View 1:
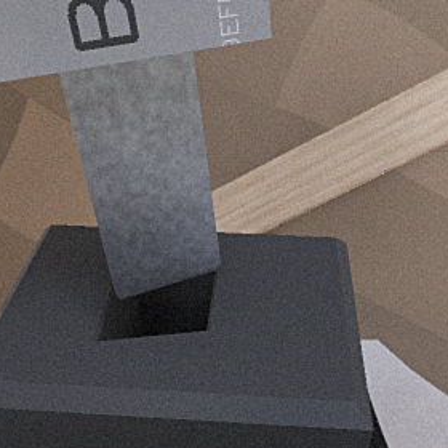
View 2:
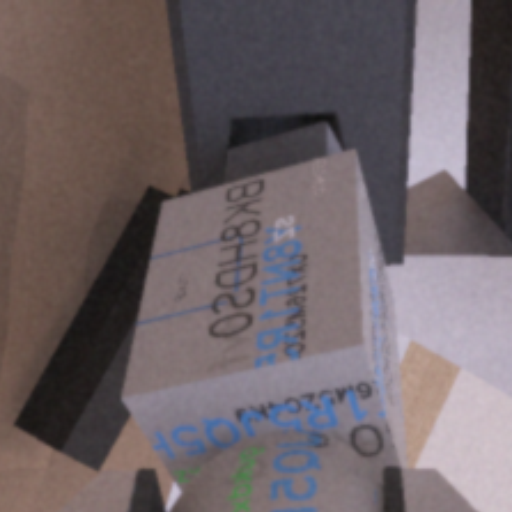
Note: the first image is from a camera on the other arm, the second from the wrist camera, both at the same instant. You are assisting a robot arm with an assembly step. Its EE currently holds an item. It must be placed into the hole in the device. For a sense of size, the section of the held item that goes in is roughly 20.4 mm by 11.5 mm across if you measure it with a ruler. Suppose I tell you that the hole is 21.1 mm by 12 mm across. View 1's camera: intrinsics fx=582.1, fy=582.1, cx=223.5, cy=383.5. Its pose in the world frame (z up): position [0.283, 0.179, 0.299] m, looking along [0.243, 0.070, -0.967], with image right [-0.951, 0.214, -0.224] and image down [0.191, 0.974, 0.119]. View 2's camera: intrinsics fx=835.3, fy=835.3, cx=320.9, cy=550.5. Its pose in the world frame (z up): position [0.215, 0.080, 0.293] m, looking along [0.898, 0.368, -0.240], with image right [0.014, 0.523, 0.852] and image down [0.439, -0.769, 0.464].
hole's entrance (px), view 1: x=164, y=286
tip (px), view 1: x=162, y=252
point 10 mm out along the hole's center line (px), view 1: x=158, y=212
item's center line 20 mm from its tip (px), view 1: x=125, y=61
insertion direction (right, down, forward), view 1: [-0.01, 0.71, 0.71]
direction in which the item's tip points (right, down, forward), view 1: [0.12, 0.79, 0.60]
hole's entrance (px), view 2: x=286, y=158
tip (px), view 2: x=288, y=169
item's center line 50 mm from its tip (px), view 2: x=277, y=399
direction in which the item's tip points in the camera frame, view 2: [0.00, -0.80, 0.60]
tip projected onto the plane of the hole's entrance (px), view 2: x=285, y=157
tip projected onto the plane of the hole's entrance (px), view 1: x=165, y=286
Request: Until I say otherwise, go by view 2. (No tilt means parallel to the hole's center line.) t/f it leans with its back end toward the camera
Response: false
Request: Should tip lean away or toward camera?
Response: away
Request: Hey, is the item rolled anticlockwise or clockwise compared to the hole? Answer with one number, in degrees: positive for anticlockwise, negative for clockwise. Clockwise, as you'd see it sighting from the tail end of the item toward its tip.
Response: 15
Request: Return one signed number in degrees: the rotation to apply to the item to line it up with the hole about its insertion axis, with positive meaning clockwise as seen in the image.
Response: 15
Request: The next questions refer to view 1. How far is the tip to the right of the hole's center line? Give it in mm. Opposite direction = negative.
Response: 0.2
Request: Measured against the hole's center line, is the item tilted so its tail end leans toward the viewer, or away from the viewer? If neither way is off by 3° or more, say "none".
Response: away
